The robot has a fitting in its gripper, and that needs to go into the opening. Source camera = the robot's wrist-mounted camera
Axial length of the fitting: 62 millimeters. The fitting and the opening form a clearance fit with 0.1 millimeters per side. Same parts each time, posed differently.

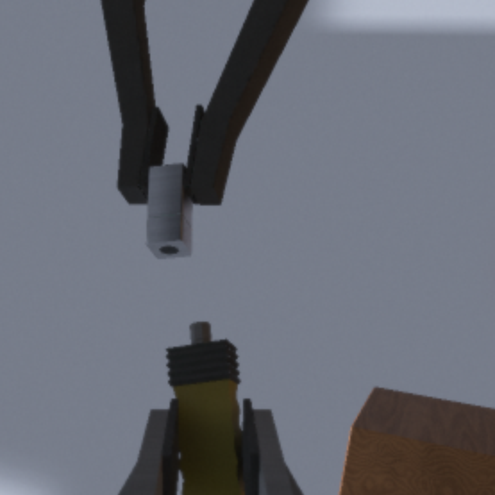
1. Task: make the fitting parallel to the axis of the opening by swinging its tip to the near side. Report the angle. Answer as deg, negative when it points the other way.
-3.0
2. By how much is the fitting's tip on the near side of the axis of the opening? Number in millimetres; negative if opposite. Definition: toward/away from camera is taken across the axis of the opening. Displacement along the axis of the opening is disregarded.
2.6
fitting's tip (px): (199, 324)
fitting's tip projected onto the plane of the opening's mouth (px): (201, 247)
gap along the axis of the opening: 22.6 mm

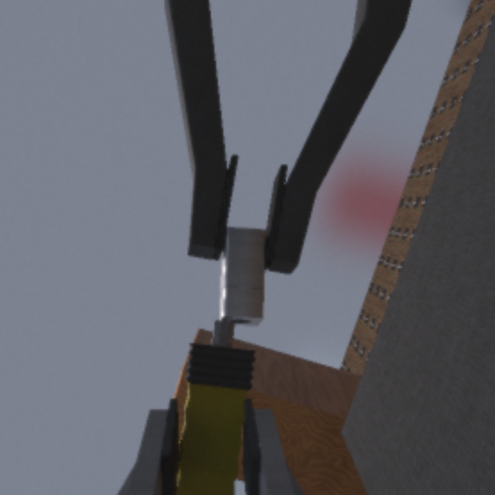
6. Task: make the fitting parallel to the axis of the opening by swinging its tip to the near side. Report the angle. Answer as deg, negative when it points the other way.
-7.7
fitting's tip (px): (224, 321)
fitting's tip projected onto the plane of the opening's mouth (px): (224, 319)
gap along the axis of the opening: 0.6 mm

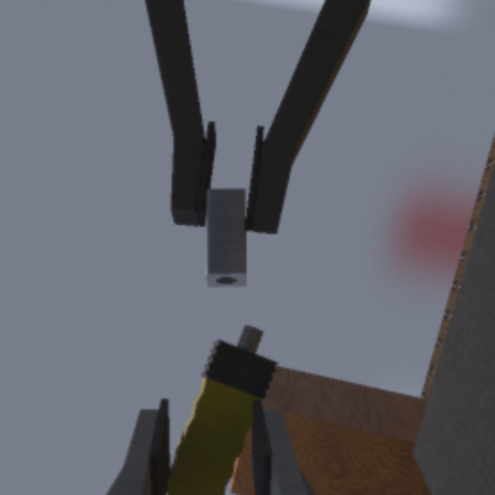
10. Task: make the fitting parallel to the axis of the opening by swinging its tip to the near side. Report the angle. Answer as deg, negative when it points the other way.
-6.4
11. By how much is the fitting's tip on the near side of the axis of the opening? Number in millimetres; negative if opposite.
-1.7
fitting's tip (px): (253, 328)
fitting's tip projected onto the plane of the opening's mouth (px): (253, 282)
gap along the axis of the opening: 12.8 mm
